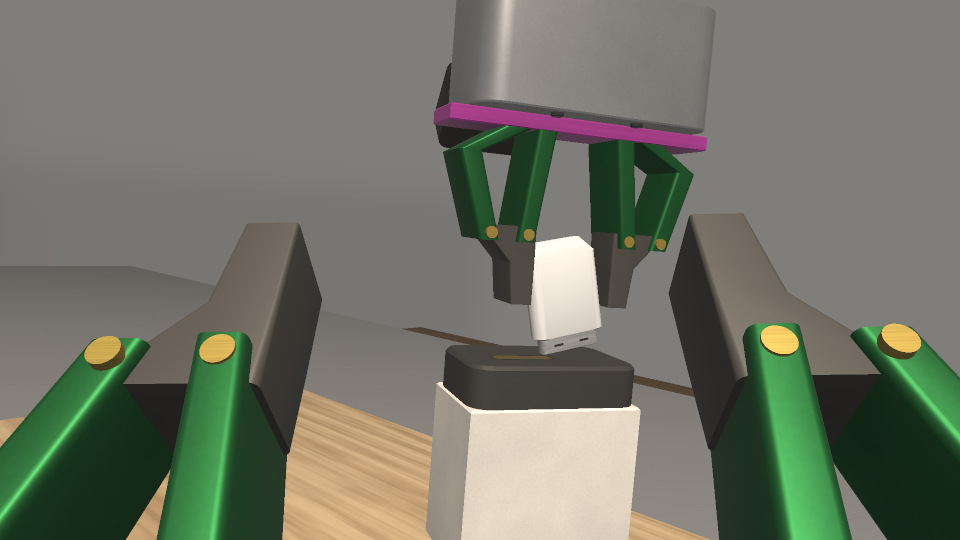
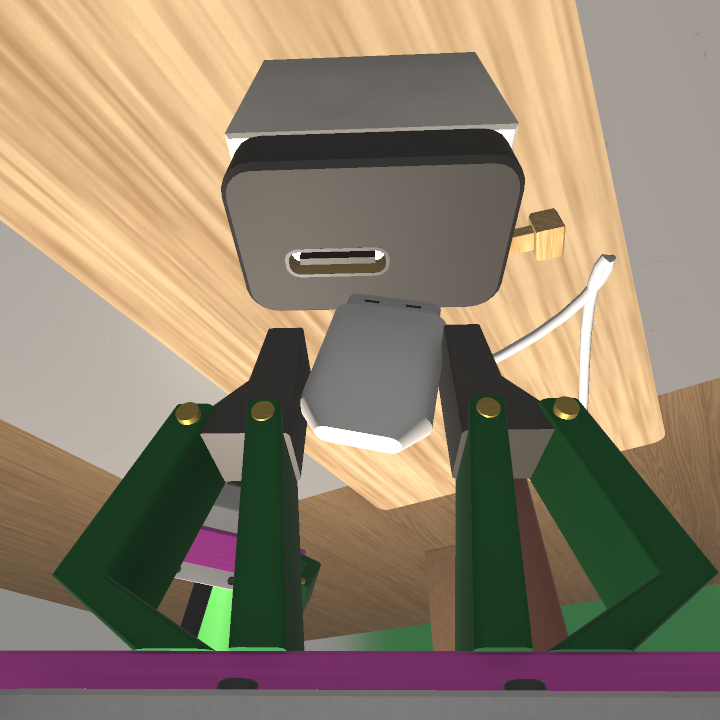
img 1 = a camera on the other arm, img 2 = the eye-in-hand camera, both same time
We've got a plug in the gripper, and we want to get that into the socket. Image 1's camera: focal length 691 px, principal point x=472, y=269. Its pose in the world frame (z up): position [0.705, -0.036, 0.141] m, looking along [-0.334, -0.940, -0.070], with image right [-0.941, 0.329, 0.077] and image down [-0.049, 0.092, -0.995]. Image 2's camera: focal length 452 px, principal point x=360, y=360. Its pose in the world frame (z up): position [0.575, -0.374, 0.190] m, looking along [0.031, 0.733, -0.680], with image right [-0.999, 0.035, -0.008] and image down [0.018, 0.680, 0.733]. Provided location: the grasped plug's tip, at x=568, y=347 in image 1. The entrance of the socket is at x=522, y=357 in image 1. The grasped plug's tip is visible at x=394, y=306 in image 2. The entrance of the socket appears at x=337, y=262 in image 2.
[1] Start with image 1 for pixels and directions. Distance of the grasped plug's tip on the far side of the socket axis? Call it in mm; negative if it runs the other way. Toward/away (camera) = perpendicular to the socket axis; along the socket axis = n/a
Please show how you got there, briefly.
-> Image 1: tip at x=568, y=347, socket at x=522, y=357
Image 2: tip at x=394, y=306, socket at x=337, y=262
Let g be the gap along the axis, d the offset away from image 1's camera, and s the offset to the right in image 1
s ≈ 18.7 mm
In image 1 it looks 5.9 mm out along the axis: 0.98 g + 0.19 d - 0.01 s = 5.9
In image 2 it looks 10.8 mm out along the axis: 0.58 g - 0.77 d + 0.26 s = 10.8
Solving: g = 6.7 mm, d = -2.6 mm
=> -2.6
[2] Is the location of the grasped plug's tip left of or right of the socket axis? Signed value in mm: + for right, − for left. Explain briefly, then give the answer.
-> Tip at x=568, y=347, socket at x=522, y=357
Gap along the axis ≈ 6.6 mm
Pushed straight in, it lands at x=567, y=363
Its miss has a component of 45.0 px right
Scale that way ≈ 2.4 px/mm
Offset = 45.0 / 2.4 = 18.8 mm
=> 18.8
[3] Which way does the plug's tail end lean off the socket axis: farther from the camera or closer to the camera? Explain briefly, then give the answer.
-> If it were straight, the plug would be seen about 80° from end-on
It's seen about 74° from end-on
Its tail end leans 80 - 74 = 6° closer to the camera, so its tip points farther from the camera
=> Closer
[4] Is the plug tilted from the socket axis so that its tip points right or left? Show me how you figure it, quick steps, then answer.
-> Tip at x=568, y=347
30 mm back along its center line: x=560, y=276
If it were straight, that would be at x=574, y=275
The difference has a component of 14.4 px left
At about 2.46 px/mm, that's 14.4 / 2.46 = 5.9 mm
Its tail end leans asin(5.9 / 30) = 11° that way, so its tip points right
=> Right
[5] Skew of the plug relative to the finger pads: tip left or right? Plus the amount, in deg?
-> Right, 13°
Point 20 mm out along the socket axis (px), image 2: x=334, y=310
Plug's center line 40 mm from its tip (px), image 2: x=362, y=420
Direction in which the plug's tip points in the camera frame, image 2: [0.23, -0.72, 0.65]
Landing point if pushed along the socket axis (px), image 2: x=393, y=291
